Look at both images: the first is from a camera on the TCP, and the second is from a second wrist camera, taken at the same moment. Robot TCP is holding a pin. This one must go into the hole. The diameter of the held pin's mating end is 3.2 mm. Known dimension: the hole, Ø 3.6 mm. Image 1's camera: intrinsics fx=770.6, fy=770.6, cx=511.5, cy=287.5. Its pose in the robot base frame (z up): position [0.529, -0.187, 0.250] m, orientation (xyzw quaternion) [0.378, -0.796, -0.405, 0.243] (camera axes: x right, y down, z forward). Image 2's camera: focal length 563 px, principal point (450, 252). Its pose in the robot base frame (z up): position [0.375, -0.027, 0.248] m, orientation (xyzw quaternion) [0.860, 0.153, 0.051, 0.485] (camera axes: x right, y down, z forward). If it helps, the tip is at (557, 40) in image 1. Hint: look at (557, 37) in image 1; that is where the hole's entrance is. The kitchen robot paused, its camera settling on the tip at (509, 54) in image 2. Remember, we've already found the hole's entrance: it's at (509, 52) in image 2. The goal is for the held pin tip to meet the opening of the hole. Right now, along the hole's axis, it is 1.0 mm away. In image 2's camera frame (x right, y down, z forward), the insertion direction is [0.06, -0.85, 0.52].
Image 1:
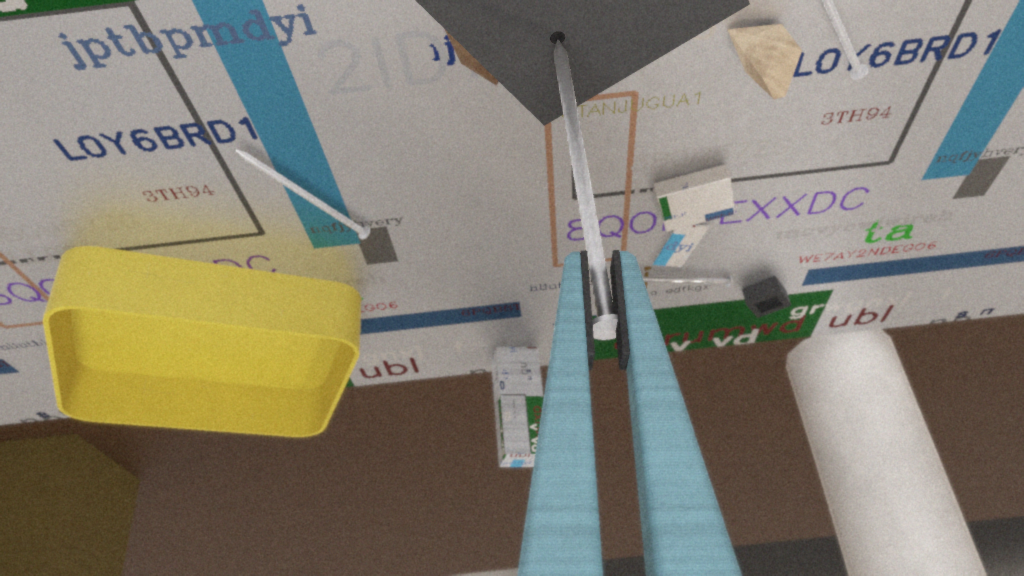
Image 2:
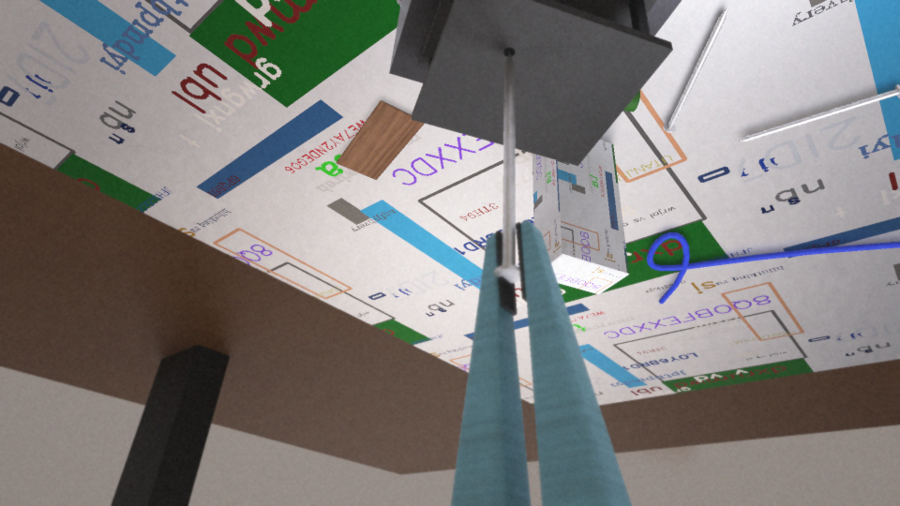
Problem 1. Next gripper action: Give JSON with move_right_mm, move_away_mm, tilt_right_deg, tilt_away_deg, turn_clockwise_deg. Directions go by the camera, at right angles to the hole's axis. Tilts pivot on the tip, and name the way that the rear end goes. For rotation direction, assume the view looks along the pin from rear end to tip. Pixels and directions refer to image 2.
{"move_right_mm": -0.1, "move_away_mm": 0.0, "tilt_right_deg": 0, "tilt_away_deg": 0, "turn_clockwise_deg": 0}
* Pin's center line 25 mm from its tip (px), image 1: (571, 115)
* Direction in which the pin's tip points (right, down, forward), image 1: [-0.08, -0.83, 0.56]
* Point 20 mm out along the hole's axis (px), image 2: (509, 97)
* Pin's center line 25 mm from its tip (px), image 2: (509, 112)
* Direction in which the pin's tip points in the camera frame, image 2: [0.06, -0.85, 0.52]
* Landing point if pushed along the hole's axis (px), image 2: (509, 52)
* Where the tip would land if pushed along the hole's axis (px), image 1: (557, 37)

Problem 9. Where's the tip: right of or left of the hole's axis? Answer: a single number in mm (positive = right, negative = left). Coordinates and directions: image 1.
0.0
